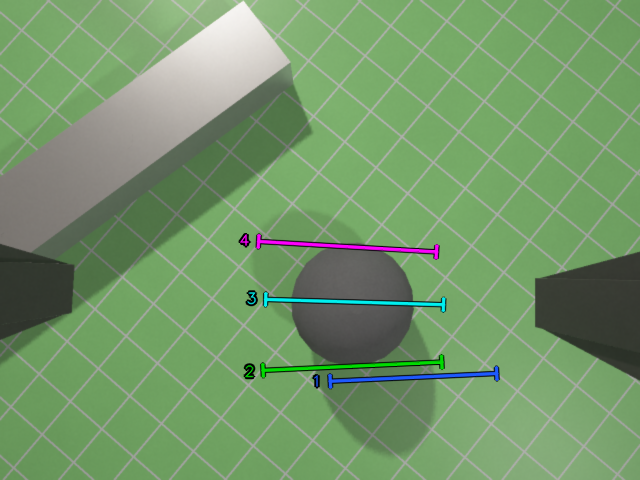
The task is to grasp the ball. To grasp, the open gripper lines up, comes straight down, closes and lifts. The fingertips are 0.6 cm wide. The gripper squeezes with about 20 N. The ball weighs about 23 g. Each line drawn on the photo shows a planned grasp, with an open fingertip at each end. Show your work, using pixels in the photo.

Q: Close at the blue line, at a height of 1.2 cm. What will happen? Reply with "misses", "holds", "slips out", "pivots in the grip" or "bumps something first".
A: Open fingertips: (330, 381) and (496, 373)
Way in: clear.
Between the pads: nothing. They close 0.4 cm to the side of it.
Answer: misses
